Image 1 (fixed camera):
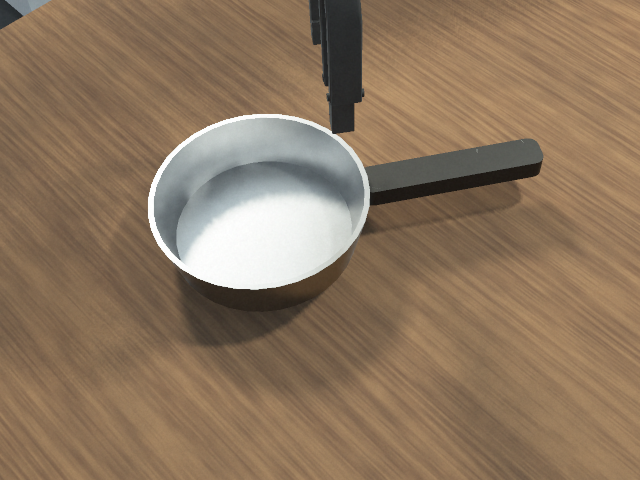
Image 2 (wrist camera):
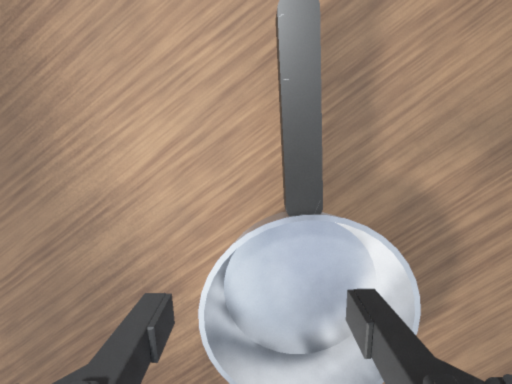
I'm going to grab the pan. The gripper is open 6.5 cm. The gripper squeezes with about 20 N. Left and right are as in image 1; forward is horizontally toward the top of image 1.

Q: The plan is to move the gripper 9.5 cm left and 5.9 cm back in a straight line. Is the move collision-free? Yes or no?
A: Yes
